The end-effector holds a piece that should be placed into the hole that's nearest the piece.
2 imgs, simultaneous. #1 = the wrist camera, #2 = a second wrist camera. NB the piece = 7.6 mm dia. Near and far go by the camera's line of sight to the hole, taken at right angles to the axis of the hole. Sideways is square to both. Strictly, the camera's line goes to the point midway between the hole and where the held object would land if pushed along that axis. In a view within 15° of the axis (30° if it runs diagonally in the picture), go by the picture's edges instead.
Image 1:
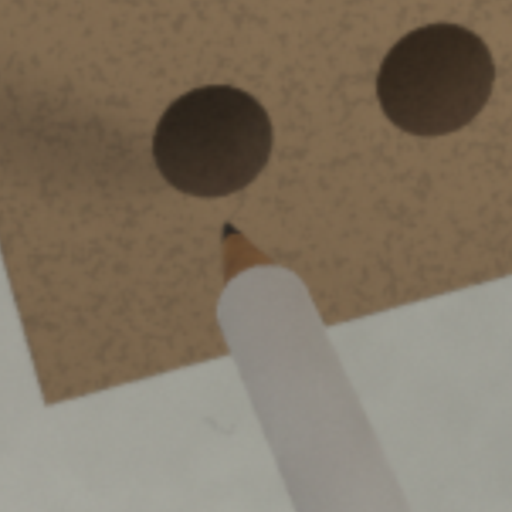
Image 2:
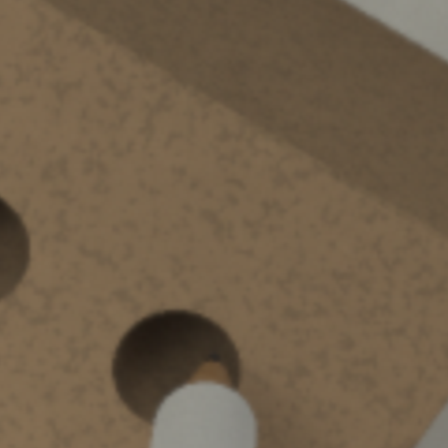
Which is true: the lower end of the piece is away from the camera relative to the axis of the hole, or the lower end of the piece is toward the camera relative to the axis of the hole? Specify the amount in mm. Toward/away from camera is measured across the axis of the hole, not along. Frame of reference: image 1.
Away, 4.6 mm

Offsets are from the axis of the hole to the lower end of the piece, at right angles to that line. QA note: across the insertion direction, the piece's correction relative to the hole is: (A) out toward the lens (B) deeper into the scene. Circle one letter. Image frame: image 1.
A

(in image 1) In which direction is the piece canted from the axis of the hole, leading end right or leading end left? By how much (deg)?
0°
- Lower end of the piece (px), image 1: (227, 225)
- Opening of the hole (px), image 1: (213, 142)
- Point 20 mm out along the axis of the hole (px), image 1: (259, 243)
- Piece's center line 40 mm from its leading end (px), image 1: (331, 461)
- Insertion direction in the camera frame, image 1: [-0.22, -0.53, 0.82]
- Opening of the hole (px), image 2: (176, 370)
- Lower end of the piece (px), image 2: (214, 357)
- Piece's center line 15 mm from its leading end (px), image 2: (205, 428)
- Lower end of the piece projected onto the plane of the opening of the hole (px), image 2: (218, 329)
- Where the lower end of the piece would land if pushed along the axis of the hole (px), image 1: (213, 194)
